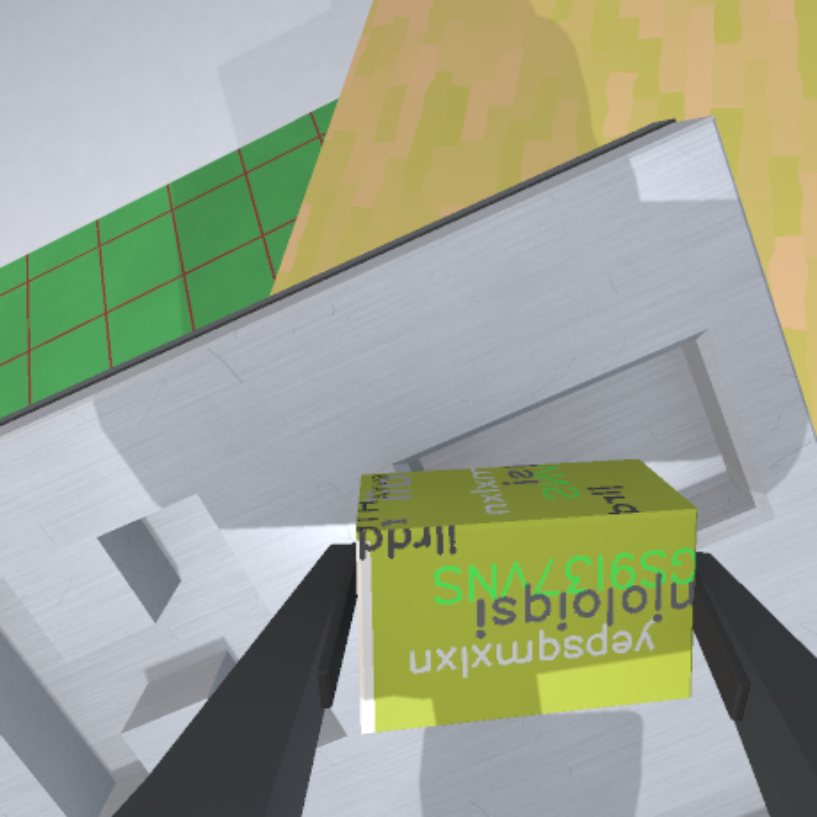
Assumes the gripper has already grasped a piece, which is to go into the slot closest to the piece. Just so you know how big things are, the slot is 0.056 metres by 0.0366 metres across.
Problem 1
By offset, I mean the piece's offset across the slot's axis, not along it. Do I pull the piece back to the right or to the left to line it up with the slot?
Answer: right

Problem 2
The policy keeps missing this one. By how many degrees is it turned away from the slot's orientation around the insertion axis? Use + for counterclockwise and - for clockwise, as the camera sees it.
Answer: -24°

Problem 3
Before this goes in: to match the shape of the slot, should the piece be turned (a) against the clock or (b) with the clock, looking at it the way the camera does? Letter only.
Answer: a

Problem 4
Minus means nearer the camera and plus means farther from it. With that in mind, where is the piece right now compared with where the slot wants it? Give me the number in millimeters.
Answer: +2.5 mm

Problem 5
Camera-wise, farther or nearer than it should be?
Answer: Farther

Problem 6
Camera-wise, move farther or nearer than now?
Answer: Nearer

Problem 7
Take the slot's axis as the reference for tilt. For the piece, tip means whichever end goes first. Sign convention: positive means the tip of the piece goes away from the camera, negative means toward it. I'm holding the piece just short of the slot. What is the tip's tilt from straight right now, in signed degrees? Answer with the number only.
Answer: 5

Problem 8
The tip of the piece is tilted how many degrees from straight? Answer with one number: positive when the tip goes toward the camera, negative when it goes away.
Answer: -5°

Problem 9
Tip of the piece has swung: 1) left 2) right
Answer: 1

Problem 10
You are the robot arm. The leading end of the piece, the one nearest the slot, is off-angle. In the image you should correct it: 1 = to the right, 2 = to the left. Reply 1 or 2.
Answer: 1

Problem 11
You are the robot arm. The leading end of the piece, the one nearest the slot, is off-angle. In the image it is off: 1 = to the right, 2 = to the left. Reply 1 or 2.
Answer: 2
